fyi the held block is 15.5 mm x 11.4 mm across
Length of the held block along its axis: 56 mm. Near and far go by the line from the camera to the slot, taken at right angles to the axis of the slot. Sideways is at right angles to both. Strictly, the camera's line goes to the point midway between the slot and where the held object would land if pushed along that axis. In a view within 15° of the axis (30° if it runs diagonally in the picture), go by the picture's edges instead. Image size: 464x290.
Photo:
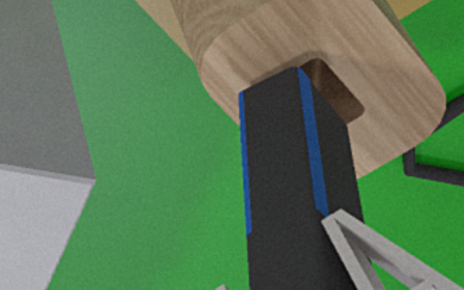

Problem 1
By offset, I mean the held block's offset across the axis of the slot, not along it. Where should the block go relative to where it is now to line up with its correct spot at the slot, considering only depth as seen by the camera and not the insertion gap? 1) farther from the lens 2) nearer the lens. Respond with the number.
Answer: 1
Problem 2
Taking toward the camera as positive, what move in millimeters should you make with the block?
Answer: -6 mm
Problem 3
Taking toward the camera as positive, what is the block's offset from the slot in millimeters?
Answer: 6 mm
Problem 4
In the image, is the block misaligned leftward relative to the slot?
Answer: Yes
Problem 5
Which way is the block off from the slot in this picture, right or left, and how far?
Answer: Left, 3 mm
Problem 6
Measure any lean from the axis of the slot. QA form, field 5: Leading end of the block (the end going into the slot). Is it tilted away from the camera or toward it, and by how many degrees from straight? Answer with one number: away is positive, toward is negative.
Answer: 9°
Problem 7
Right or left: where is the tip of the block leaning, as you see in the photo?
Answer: right
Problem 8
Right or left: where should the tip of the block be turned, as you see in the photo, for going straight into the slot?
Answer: left
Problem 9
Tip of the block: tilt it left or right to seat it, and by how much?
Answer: Left by 11°
